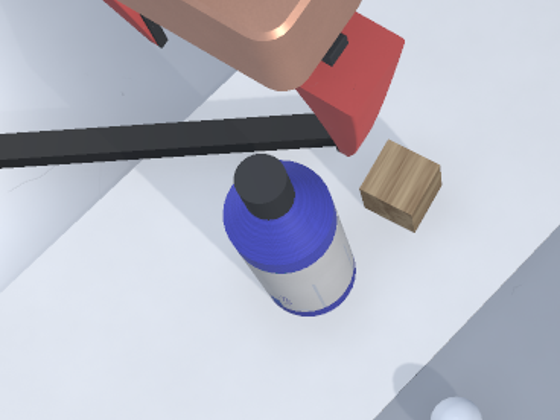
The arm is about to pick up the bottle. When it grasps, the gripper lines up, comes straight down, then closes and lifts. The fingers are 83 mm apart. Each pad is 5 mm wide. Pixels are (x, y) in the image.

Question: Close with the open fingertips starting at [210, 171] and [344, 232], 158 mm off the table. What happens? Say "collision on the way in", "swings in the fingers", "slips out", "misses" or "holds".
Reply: holds
